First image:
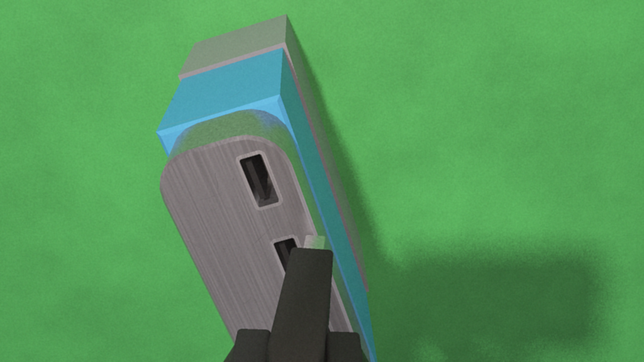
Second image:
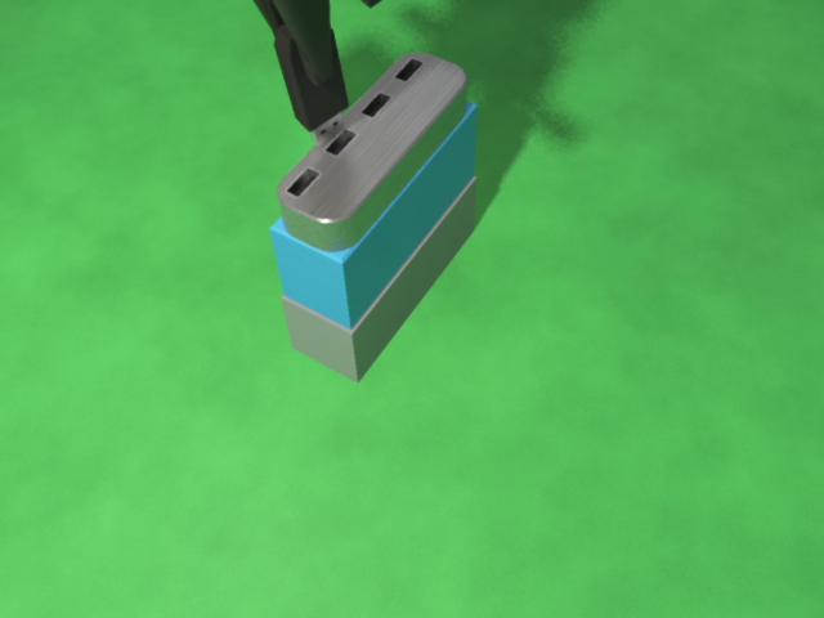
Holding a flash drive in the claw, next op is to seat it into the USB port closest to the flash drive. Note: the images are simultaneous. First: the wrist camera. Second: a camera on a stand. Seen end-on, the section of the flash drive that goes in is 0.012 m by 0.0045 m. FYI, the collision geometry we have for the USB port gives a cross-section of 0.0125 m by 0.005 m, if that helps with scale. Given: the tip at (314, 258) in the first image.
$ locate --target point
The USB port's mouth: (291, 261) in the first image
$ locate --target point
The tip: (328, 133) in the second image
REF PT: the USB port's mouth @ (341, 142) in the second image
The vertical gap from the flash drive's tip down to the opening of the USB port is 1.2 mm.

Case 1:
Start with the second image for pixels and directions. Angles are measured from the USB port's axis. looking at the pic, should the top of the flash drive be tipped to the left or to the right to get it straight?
right

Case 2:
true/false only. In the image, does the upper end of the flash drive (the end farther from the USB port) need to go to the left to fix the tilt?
false

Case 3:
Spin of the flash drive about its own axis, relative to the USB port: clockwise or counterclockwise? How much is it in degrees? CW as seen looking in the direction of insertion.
clockwise, 20 deg

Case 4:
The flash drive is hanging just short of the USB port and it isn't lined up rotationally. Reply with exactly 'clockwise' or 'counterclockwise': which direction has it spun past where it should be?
clockwise

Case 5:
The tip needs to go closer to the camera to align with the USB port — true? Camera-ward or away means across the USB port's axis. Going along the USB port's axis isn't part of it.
yes

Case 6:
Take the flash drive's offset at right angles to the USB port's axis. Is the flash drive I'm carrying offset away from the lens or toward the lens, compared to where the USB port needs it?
It's offset away from the lens.

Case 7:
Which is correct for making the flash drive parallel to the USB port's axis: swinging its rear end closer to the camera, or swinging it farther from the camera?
farther

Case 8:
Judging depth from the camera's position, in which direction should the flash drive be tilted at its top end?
Away from the camera's position
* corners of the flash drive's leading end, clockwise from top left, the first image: (306, 234), (325, 235), (322, 282), (303, 281)
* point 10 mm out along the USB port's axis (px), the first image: (291, 287)
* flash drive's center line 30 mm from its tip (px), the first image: (303, 329)
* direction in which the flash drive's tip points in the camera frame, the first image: [0.06, -0.33, 0.94]
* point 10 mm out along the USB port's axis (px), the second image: (338, 120)
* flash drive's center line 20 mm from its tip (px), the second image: (318, 96)
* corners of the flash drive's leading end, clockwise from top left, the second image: (310, 139), (337, 120), (345, 128), (318, 147)
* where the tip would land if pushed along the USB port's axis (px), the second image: (328, 136)
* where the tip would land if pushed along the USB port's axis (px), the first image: (314, 255)

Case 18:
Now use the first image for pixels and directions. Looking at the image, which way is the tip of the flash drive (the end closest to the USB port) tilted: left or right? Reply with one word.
right
